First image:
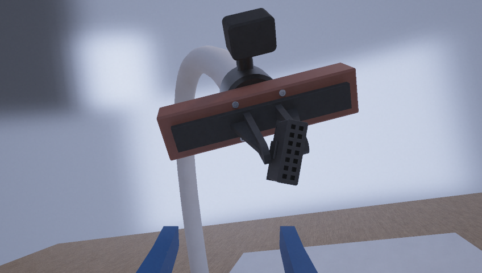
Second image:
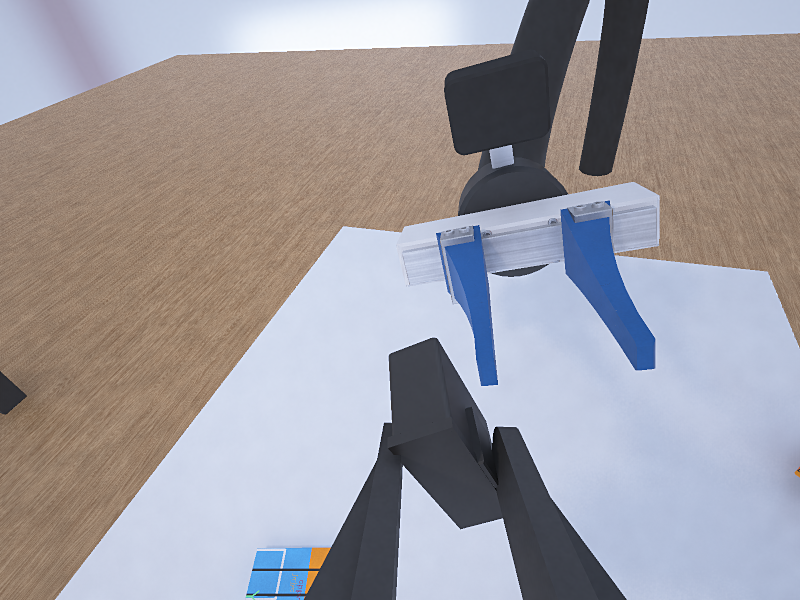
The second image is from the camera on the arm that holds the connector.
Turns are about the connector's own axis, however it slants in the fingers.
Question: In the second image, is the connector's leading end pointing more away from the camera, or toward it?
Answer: Away

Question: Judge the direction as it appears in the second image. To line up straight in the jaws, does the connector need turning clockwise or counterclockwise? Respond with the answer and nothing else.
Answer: Clockwise

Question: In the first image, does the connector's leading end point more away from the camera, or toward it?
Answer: Toward

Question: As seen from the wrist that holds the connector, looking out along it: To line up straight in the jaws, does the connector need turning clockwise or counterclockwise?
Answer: Clockwise
